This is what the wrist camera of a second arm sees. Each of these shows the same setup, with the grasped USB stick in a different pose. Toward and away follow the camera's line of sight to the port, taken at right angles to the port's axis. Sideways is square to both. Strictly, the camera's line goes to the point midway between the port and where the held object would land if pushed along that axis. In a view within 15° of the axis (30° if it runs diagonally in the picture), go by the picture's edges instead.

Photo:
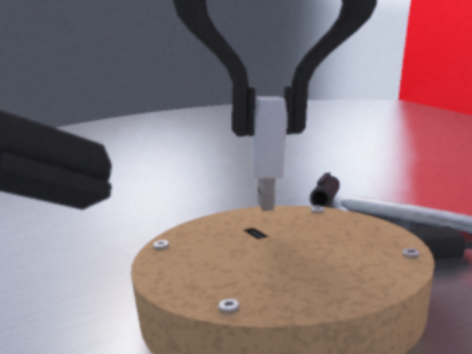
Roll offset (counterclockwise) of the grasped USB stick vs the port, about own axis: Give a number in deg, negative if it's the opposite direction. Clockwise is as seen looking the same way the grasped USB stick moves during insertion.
-21
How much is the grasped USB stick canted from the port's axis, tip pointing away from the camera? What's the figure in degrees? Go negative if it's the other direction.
0
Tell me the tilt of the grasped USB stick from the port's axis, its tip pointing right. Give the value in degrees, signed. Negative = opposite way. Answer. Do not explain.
-1
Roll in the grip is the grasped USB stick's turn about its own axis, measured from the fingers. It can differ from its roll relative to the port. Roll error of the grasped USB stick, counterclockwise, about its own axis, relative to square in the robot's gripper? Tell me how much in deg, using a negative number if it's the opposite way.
0

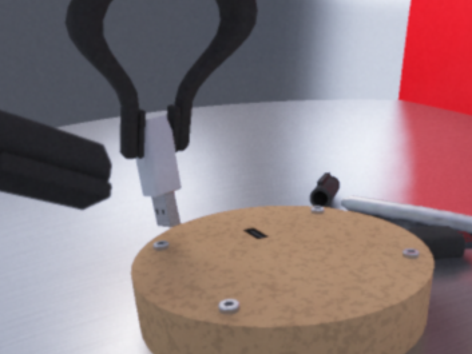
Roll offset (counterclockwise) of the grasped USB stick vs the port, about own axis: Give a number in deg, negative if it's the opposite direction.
8
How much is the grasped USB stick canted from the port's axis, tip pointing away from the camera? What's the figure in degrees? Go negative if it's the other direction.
-8
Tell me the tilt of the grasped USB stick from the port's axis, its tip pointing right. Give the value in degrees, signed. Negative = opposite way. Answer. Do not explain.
9
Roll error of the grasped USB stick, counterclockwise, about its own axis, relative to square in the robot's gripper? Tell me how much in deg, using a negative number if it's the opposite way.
0

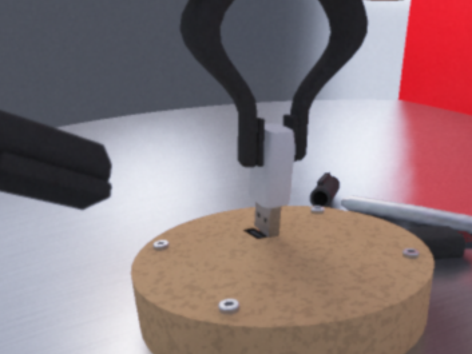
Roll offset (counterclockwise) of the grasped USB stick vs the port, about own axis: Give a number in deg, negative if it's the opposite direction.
-2
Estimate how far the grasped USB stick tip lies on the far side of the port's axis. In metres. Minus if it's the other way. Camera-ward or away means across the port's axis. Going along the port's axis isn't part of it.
0.0000
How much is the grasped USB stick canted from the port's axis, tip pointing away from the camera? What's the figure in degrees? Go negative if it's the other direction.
4
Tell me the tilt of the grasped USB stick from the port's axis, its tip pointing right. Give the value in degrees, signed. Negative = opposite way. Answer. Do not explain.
-4
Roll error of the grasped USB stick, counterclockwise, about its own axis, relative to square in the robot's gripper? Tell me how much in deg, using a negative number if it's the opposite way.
-2

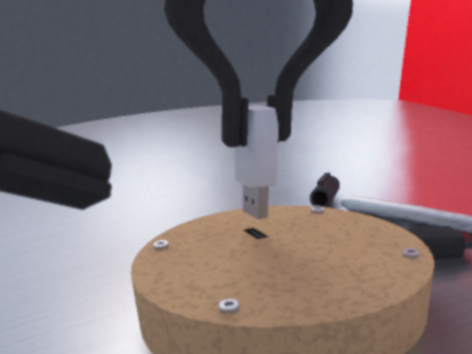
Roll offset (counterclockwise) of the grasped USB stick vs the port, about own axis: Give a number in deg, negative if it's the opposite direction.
0
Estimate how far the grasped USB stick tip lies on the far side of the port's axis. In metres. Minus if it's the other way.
0.0000
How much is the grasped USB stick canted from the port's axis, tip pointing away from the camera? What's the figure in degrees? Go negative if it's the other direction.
0
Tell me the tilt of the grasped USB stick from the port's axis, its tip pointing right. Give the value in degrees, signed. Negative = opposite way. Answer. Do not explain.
0
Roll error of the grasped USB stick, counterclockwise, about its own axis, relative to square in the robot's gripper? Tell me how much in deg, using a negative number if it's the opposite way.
0

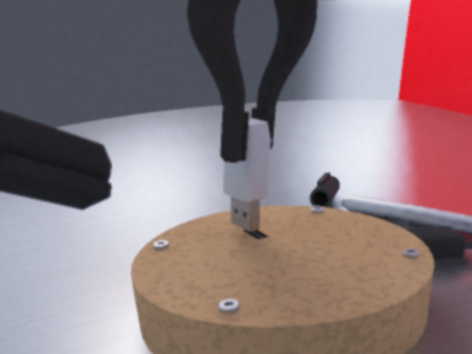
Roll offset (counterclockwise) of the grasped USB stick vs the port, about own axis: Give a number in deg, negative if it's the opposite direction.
10
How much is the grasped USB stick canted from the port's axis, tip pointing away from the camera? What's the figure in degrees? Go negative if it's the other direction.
3
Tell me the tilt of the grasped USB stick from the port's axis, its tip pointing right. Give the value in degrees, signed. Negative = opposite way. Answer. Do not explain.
-1
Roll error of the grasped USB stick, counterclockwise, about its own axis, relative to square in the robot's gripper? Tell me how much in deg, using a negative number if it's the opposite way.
-24

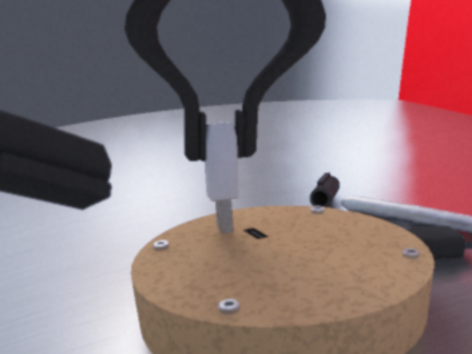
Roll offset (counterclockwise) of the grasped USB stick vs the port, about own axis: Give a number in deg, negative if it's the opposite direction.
-16
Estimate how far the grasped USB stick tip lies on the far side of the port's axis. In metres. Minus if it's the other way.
-0.0006
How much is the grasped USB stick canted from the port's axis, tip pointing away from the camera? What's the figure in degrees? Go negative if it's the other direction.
-7
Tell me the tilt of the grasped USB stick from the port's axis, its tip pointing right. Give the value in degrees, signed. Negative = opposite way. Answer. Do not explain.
3
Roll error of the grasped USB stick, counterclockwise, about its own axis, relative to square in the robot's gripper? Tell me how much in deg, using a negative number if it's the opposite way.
0
